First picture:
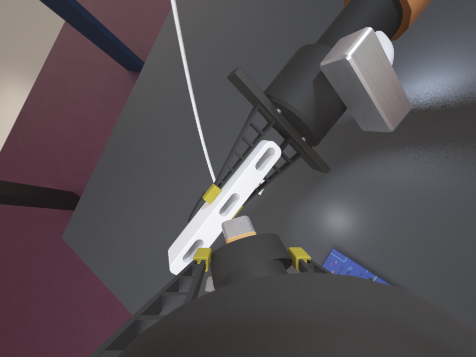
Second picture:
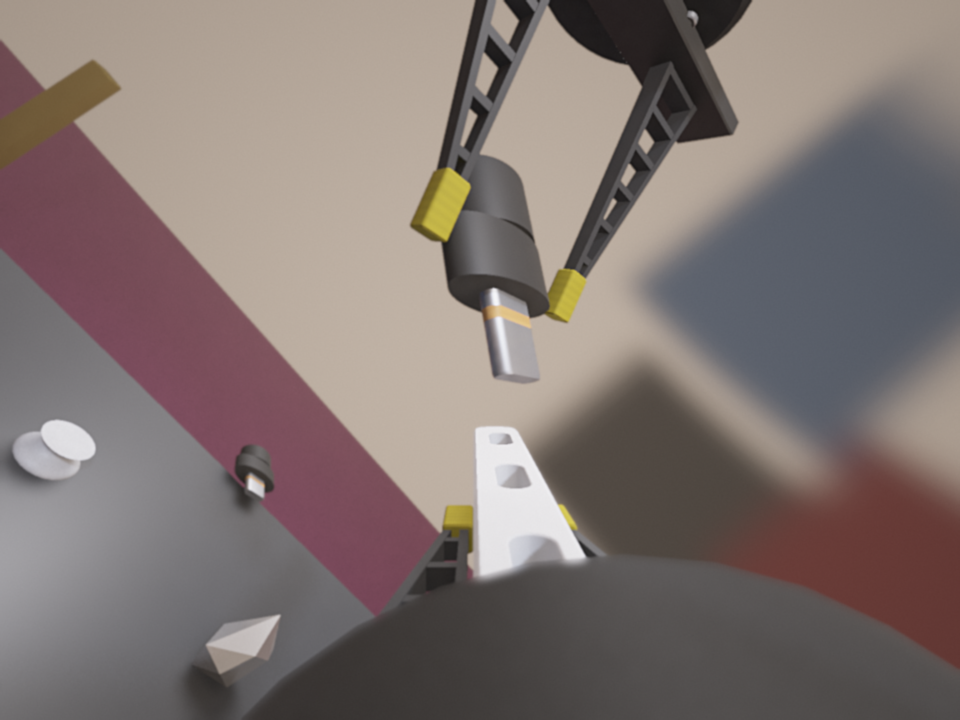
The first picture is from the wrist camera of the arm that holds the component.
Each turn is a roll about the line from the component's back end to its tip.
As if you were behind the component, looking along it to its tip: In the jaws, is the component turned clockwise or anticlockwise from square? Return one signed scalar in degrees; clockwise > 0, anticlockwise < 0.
-8
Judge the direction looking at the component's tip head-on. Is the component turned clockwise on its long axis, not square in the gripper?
yes
